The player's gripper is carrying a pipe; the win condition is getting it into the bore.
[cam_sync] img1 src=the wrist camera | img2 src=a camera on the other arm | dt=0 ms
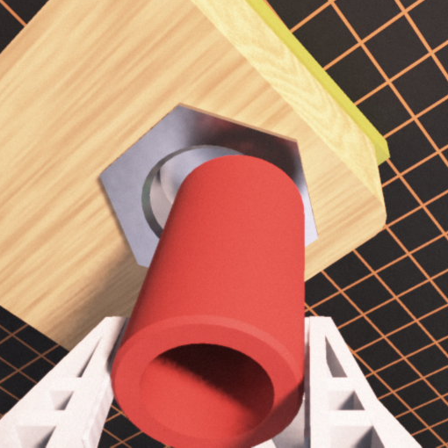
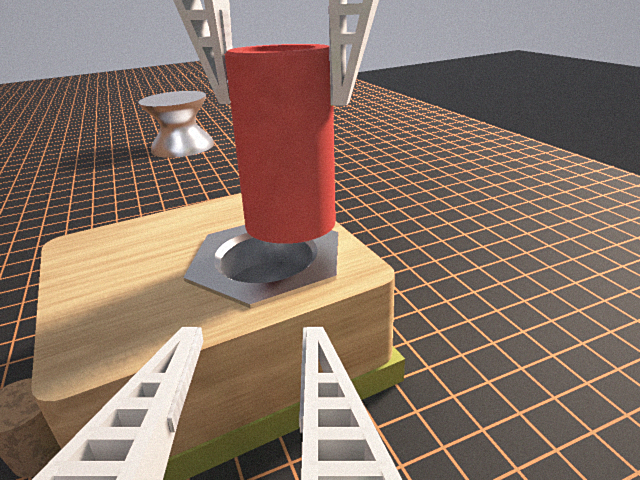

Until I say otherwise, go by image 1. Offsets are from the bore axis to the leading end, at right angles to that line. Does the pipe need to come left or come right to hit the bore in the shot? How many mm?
Left, 7.8 mm
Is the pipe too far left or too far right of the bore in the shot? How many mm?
Right, 7.8 mm
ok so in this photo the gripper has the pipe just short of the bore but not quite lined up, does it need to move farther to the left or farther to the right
farther to the left
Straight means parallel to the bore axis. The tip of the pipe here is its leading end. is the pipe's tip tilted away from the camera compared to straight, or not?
yes
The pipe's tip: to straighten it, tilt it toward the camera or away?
Toward, by 3°.
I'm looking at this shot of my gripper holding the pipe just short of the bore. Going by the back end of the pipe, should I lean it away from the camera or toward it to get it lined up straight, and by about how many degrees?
Away from the camera, 3°
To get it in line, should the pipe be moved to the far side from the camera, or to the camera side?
To the far side from the camera, 7.7 mm.
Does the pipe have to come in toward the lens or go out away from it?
out
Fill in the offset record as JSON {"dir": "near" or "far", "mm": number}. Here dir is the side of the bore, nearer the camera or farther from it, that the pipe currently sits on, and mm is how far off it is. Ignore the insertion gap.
{"dir": "near", "mm": 7.7}
